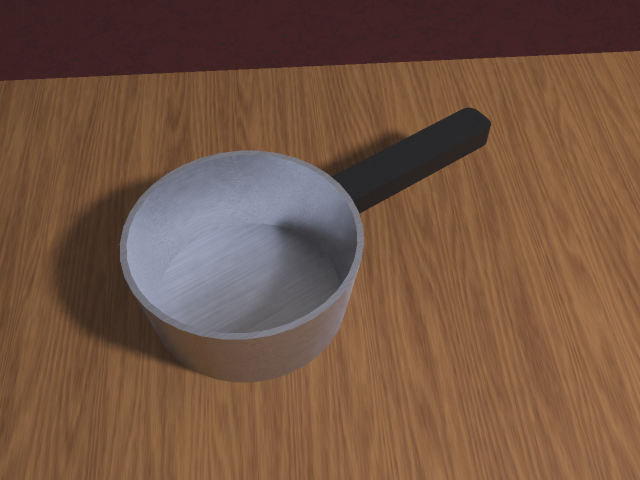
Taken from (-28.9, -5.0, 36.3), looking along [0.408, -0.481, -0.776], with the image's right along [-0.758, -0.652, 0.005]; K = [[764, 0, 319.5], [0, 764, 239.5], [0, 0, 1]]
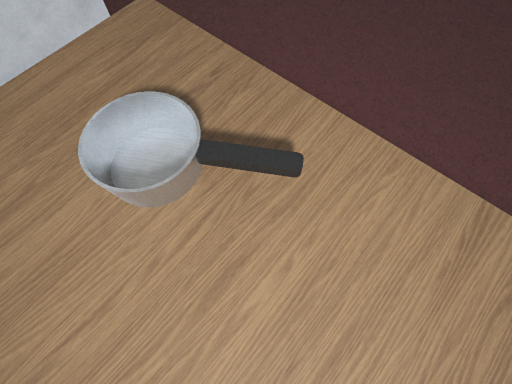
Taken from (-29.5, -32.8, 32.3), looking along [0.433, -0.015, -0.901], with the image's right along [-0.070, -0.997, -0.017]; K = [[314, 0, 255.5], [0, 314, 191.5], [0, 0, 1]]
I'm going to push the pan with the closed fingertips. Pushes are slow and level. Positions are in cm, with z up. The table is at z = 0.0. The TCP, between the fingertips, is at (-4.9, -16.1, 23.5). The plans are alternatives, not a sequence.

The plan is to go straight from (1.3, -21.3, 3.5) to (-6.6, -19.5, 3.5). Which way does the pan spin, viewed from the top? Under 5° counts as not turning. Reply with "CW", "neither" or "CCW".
CCW

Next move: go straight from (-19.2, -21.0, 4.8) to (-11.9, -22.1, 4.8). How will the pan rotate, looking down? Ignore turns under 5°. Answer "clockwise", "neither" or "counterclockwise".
neither

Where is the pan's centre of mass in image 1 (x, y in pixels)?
(258, 268)

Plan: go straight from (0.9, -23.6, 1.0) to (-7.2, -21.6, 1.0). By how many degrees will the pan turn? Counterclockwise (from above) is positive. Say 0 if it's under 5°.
10

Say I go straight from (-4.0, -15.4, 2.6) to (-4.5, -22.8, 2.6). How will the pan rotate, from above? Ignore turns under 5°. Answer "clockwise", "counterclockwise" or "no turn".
clockwise
